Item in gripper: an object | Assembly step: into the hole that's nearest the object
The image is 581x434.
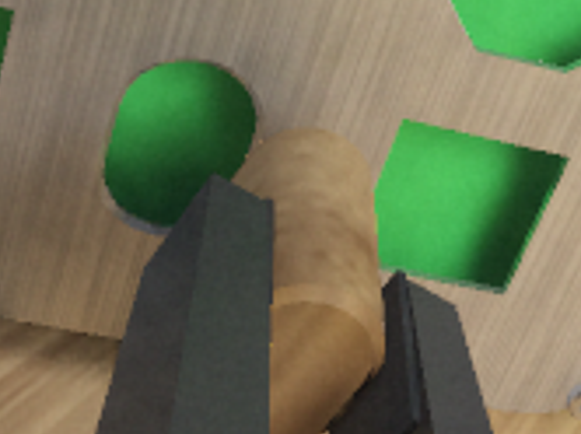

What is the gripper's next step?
Tilt the object's rear end 5° right and 2° to the far side, pivoting on its leading end. Roll it 16° counterclockwise, as seen from its rear end. Move the object 13 mm left and 2 mm to the near side. Then guide it straight in.
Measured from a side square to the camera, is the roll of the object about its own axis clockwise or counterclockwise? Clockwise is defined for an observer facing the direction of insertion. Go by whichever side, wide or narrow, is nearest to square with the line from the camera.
Clockwise
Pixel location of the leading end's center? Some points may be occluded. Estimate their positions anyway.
x=288, y=202
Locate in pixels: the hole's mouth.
x=179, y=150
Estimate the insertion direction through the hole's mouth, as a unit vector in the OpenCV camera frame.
[-0.08, -0.55, 0.83]
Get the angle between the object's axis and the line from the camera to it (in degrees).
32
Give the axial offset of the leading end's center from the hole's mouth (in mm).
11
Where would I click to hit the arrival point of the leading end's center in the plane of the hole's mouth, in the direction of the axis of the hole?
x=282, y=154
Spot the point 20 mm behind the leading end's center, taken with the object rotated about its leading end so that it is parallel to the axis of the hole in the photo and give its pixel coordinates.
x=302, y=304
